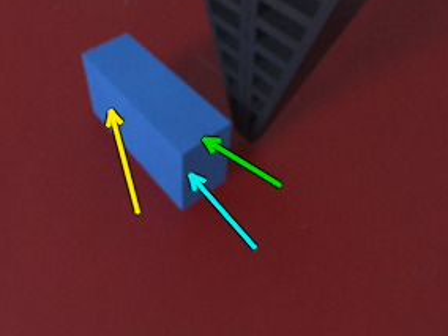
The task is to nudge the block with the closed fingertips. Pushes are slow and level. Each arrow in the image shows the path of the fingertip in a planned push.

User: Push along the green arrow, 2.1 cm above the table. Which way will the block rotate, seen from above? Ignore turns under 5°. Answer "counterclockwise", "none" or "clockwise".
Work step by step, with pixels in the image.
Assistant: The push goes from (279, 184) to (204, 139).
In the image, it goes mostly left.
The center of mass is at (152, 116). Projected to the push's height, it's at (152, 108).
The push's line passes through the center of mass.
Pushing left, through the center of mass, slides it with almost no turn.
Answer: none
